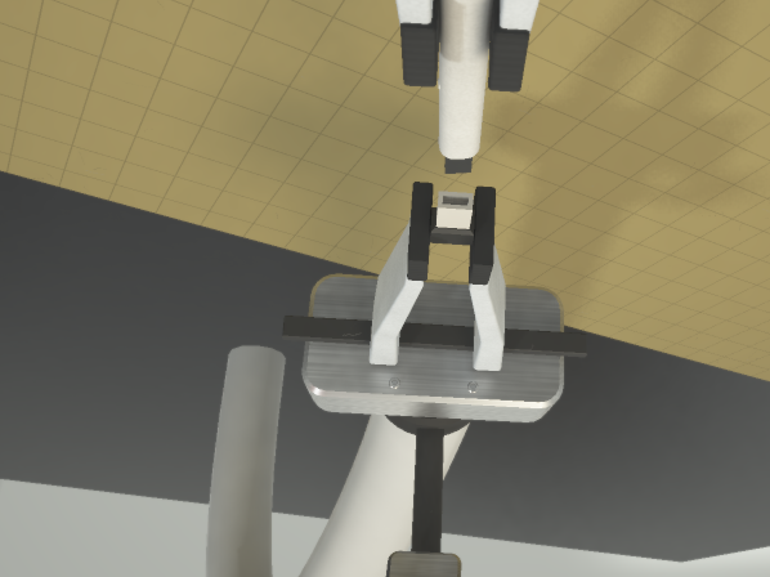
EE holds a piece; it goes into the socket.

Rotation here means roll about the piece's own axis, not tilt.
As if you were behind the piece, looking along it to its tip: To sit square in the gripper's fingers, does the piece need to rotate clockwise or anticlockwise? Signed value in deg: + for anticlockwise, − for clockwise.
-7
